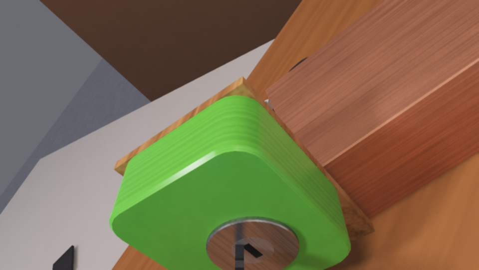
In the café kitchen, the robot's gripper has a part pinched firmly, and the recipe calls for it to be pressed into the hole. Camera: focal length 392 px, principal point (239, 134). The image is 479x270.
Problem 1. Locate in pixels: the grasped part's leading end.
(239, 246)

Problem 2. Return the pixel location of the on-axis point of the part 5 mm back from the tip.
(239, 260)

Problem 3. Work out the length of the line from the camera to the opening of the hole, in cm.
13.4 cm

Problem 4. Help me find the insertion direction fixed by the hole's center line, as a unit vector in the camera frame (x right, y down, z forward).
[0.00, -0.63, 0.78]

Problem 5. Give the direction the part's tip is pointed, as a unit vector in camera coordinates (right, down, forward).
[0.00, -0.63, 0.78]

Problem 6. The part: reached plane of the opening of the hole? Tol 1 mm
Yes

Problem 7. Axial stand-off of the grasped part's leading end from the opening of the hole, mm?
0 mm

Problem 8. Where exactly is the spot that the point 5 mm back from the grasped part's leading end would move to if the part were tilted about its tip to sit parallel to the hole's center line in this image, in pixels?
(239, 260)

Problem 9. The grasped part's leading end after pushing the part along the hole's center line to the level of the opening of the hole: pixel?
(239, 246)

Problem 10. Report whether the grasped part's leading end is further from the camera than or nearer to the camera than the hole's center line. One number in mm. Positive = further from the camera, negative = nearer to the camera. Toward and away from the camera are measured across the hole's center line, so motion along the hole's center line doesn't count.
-2

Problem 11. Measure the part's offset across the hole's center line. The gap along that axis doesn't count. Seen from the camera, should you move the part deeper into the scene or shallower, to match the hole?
Deeper

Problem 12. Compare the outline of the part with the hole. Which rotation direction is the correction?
Counterclockwise

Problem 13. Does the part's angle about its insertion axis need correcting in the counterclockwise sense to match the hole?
Yes.

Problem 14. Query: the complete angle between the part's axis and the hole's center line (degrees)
0°
